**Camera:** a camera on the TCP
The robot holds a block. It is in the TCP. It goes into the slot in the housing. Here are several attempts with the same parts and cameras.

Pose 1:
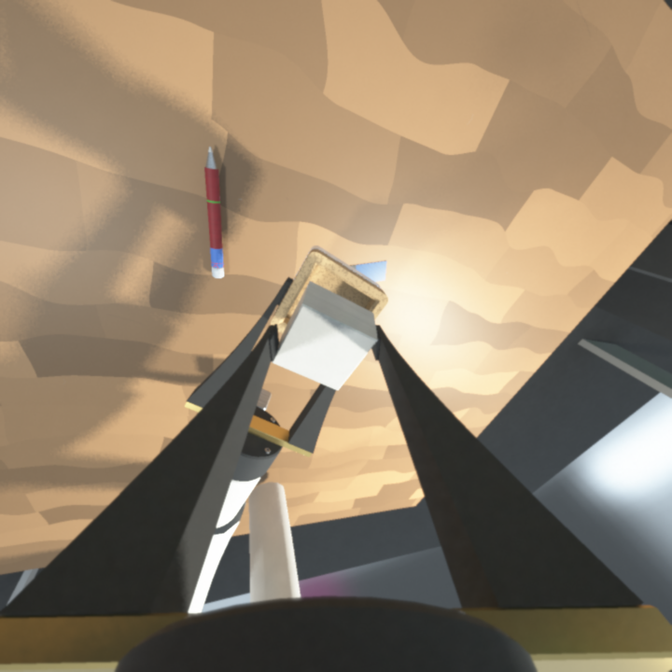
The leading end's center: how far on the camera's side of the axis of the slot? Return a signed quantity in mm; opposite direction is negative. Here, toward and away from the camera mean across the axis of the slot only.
-2.2

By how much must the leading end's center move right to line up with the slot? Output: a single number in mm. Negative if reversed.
1.8

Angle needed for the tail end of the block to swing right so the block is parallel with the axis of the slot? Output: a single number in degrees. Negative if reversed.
5

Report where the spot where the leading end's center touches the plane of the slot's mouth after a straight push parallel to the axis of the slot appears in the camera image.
(326, 315)

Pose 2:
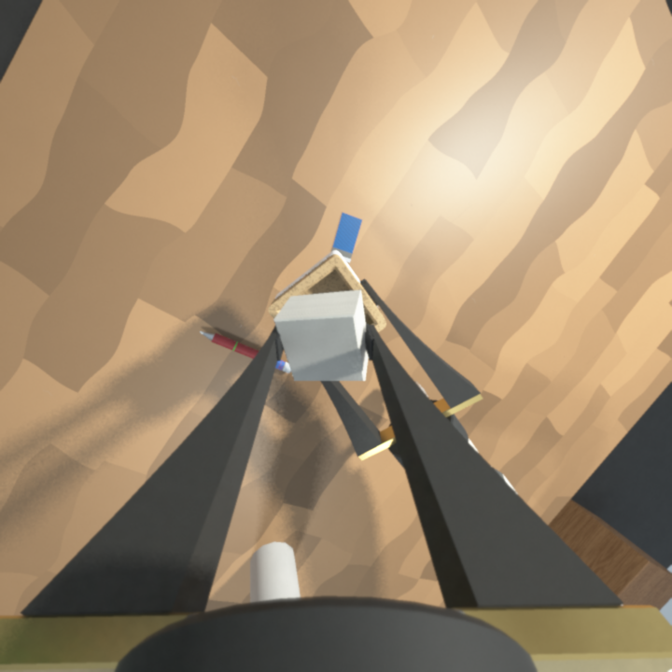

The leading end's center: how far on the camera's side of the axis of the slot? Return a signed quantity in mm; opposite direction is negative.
1.3

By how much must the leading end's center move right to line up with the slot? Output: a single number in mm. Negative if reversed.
-2.2

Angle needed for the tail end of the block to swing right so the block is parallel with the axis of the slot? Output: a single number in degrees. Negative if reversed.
12

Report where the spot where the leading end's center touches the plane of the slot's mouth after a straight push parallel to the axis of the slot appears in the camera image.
(331, 315)

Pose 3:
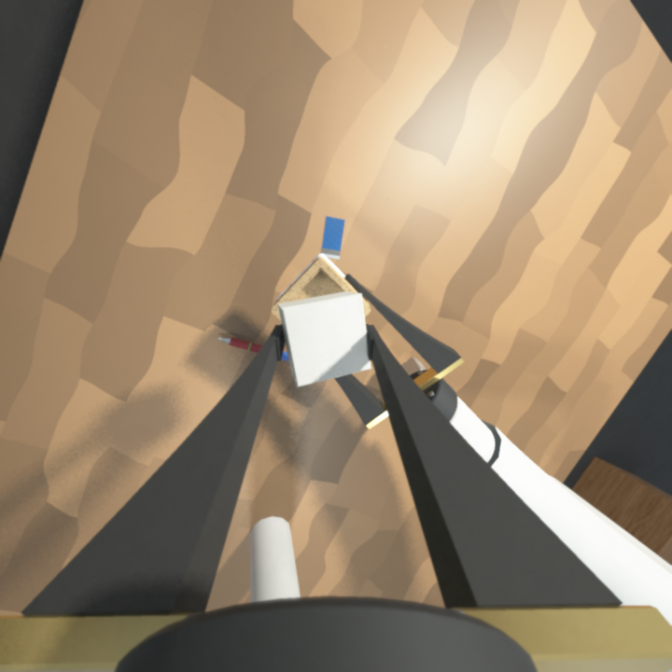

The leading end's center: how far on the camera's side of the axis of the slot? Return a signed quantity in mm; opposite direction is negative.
5.6

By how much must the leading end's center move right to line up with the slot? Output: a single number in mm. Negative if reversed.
2.0

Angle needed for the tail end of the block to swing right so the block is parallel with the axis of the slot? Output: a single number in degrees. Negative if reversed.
-13

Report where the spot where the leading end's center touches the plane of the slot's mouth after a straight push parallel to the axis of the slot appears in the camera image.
(319, 304)

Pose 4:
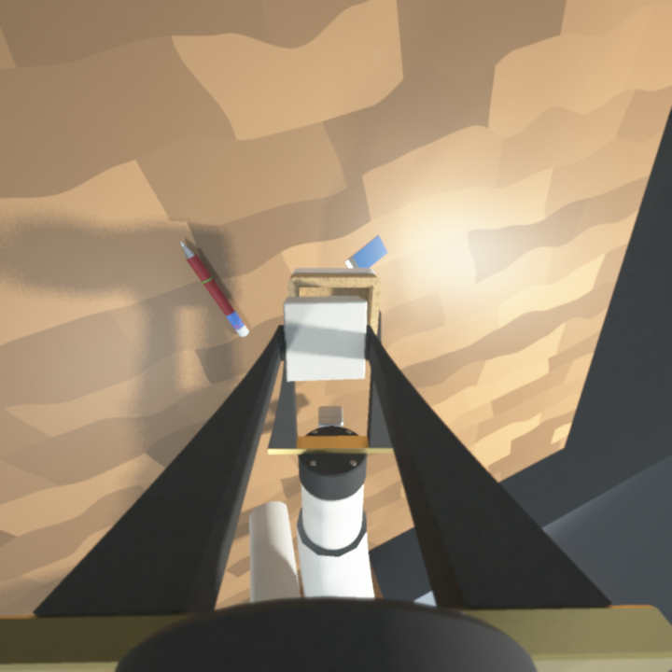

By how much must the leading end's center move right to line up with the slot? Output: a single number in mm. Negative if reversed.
7.8

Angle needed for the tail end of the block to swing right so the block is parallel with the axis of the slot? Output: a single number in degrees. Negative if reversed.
-4

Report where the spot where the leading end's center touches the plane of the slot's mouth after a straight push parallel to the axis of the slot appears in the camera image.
(323, 321)

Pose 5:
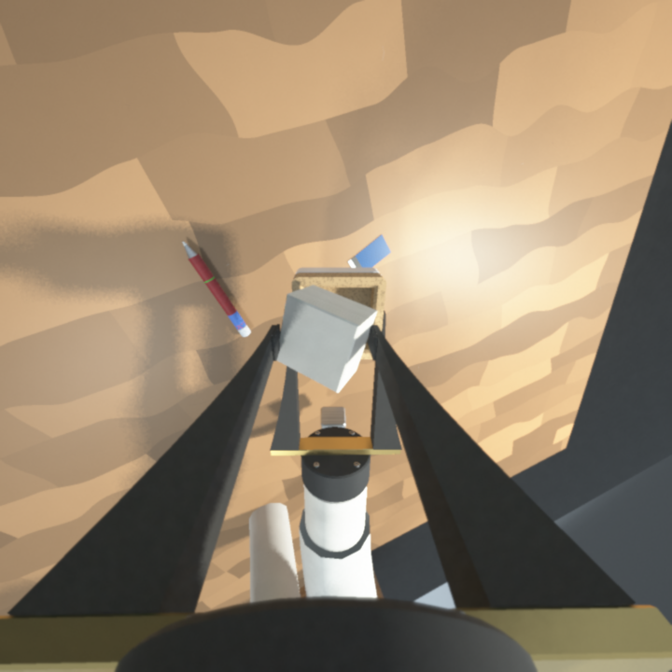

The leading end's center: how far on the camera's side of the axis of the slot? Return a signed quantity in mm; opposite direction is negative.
1.0

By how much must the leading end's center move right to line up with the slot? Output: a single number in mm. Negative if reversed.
2.3

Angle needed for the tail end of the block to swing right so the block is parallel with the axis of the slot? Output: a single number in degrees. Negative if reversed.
27

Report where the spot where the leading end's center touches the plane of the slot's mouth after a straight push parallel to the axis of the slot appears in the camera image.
(334, 320)

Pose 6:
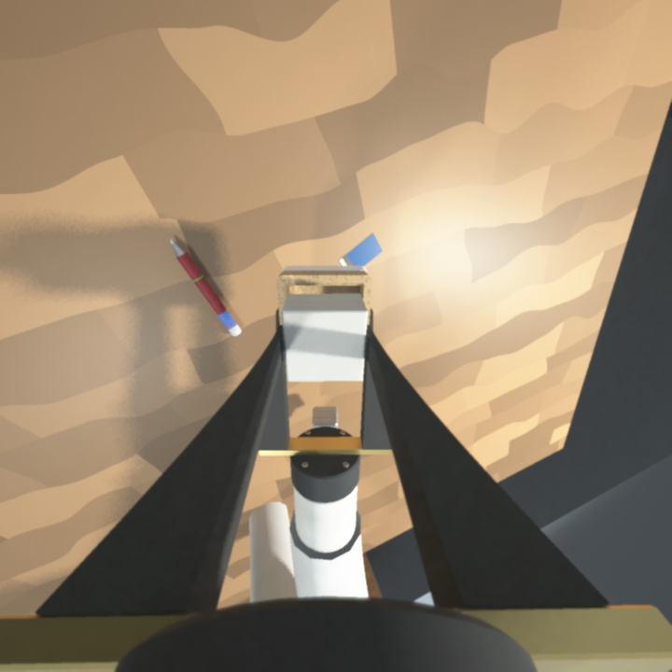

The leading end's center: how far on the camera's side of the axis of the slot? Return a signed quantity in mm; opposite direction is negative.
0.0

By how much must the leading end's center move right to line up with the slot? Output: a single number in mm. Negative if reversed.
0.0

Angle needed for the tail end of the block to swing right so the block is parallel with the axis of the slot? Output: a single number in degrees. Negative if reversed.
0

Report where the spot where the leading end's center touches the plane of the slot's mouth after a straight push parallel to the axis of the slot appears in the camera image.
(324, 320)

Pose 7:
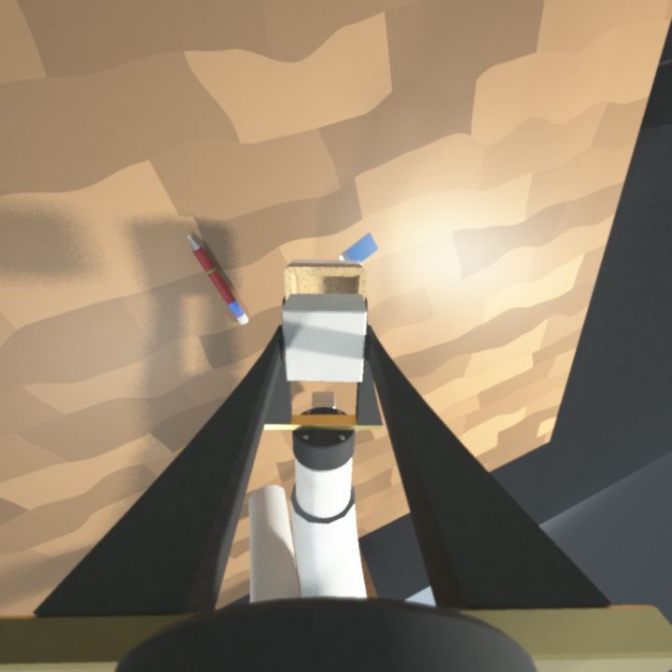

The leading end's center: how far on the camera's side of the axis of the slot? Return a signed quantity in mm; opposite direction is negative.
1.3

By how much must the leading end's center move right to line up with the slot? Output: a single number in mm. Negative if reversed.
-0.5

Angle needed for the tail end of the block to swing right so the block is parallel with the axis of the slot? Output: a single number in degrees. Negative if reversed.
3

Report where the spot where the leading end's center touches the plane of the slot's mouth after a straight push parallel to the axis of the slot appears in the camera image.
(325, 305)

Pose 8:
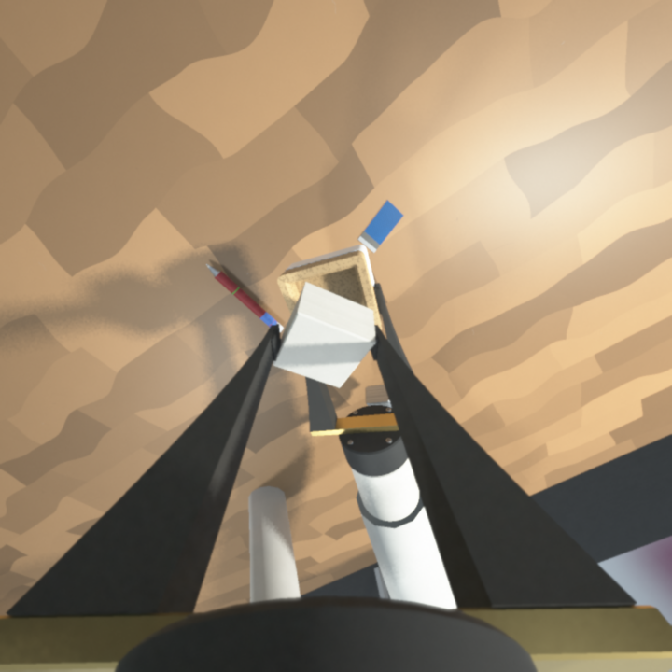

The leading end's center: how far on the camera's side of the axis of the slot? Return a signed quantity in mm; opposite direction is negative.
-0.1

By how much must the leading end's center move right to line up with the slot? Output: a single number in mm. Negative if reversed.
-0.1

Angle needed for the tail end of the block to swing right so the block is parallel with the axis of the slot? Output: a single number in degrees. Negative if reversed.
-8

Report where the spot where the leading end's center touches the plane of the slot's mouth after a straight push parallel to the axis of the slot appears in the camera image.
(330, 307)
